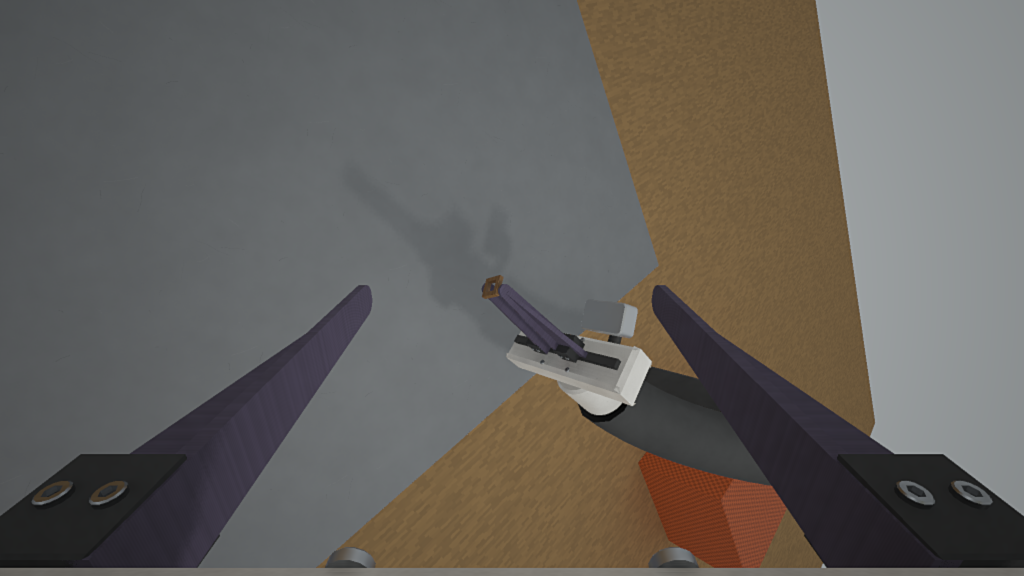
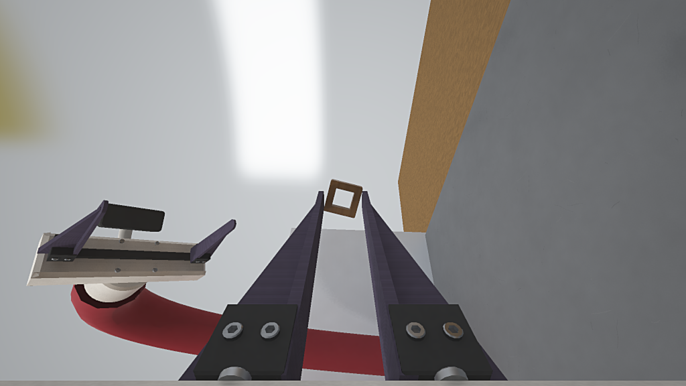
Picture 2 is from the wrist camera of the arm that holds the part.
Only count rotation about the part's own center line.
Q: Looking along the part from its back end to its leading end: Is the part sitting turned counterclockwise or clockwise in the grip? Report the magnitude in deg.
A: Clockwise, 15 degrees

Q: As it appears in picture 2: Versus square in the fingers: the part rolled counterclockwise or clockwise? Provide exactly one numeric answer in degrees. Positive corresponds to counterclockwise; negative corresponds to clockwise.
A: -15

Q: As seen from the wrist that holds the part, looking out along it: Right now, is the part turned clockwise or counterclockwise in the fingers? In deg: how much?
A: Clockwise, 15 degrees

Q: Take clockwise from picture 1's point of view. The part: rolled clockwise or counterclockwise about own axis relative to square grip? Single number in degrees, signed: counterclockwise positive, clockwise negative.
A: 15
